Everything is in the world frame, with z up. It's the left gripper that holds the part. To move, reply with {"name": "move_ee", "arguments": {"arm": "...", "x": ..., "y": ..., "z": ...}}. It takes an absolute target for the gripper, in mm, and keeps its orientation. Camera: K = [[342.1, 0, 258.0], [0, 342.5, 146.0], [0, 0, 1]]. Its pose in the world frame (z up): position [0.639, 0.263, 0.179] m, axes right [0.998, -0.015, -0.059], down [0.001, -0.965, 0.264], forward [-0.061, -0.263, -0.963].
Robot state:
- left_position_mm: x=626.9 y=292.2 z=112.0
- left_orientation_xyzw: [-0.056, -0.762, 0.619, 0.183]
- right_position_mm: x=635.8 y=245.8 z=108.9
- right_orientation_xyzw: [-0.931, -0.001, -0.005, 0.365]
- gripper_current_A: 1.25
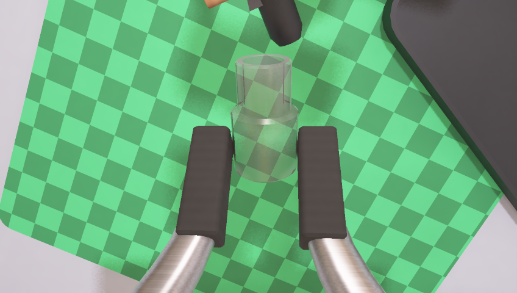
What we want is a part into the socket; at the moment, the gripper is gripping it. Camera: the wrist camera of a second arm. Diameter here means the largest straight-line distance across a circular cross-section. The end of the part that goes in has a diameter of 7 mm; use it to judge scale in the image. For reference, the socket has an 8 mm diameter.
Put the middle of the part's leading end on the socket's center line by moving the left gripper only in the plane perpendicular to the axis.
{"name": "move_ee", "arguments": {"arm": "left", "x": 621.7, "y": 290.7, "z": 118.9}}
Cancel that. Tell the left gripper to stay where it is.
{"name": "move_ee", "arguments": {"arm": "left", "x": 626.9, "y": 292.2, "z": 112.0}}
